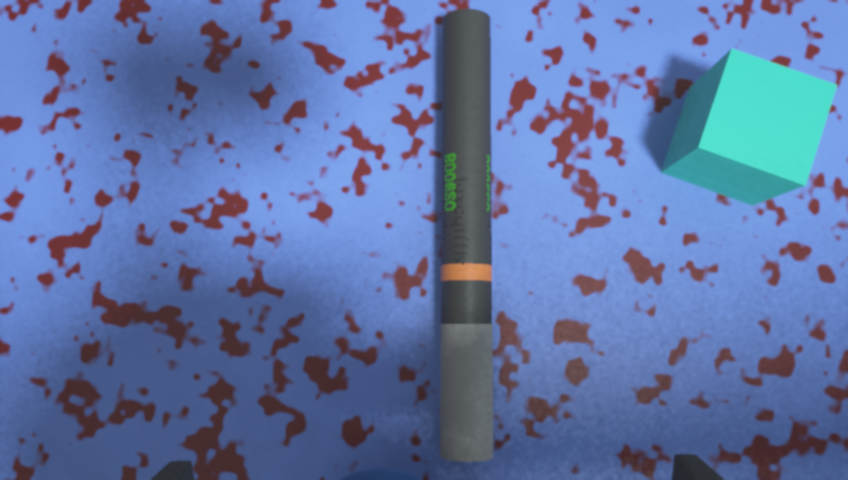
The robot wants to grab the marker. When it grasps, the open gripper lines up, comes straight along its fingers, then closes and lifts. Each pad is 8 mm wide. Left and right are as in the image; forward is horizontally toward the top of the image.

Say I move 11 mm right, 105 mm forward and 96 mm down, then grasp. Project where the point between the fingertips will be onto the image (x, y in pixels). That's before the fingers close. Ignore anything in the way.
[465, 75]

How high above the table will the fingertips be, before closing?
8 mm

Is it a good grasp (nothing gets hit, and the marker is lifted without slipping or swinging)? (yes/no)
yes

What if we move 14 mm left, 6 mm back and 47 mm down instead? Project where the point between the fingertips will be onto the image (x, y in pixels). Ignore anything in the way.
[370, 456]

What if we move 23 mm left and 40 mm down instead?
[329, 433]

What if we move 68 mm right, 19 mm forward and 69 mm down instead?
[684, 346]

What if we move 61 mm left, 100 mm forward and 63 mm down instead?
[213, 53]
